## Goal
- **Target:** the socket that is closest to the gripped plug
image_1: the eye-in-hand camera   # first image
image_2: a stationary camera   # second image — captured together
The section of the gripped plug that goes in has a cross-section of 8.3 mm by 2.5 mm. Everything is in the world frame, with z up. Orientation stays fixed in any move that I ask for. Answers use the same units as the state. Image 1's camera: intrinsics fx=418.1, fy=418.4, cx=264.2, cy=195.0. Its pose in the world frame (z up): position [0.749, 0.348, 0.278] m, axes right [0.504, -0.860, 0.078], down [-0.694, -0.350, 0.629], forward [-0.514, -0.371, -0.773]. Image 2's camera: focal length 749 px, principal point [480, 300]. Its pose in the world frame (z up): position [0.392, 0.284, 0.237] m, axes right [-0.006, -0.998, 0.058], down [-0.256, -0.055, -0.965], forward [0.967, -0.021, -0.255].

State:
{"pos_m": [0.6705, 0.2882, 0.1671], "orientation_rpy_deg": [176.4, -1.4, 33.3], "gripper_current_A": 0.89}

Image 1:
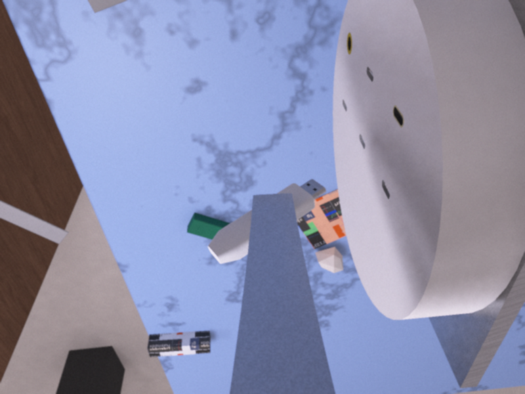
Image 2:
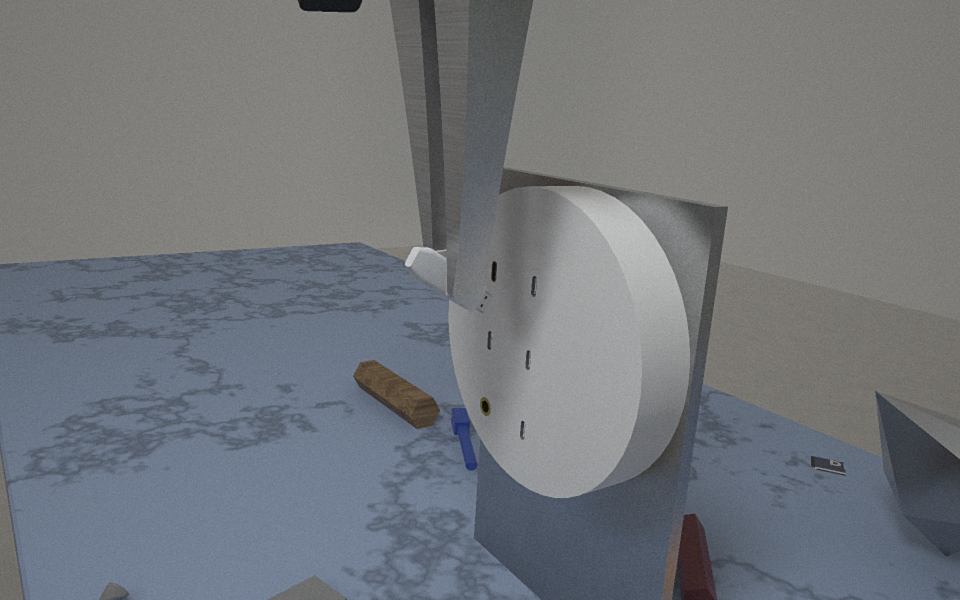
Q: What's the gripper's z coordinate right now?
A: 0.1671 m
